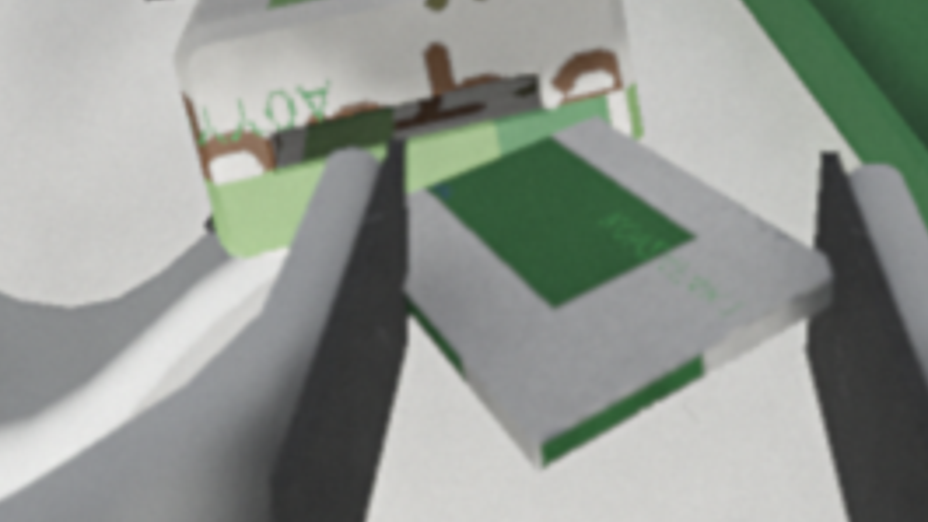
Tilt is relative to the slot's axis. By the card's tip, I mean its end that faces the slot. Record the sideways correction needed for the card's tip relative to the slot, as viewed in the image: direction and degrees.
Right, 22°

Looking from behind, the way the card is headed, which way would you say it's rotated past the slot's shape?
Clockwise.

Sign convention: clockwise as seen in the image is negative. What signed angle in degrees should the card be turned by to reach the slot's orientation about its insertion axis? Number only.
2

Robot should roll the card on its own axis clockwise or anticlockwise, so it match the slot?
anticlockwise

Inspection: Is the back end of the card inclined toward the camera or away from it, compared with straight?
The back end is inclined 3° toward the camera.

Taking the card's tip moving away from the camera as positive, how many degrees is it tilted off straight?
3°

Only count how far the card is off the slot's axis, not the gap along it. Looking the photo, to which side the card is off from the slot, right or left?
Right

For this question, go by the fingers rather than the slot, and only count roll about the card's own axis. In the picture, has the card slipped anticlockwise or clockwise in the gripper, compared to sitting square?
anticlockwise
